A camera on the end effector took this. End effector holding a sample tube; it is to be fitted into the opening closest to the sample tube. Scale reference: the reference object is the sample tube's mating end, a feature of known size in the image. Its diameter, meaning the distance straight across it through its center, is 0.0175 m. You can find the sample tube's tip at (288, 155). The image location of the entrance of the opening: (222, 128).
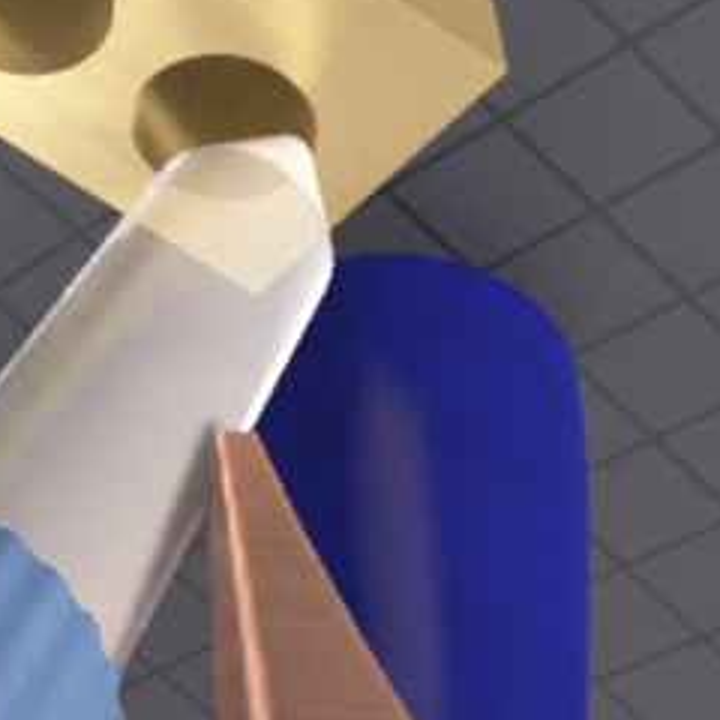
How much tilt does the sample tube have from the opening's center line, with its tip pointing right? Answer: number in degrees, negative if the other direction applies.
18
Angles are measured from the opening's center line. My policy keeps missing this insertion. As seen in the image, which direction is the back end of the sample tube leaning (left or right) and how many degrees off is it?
Left, 18 degrees
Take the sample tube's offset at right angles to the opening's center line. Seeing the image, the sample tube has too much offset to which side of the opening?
The right
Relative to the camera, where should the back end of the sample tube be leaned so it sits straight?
Away from the camera
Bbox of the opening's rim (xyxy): [130, 54, 317, 199]
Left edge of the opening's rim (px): (130, 123)
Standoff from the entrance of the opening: 3 mm
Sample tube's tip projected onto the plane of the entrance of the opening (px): (288, 131)
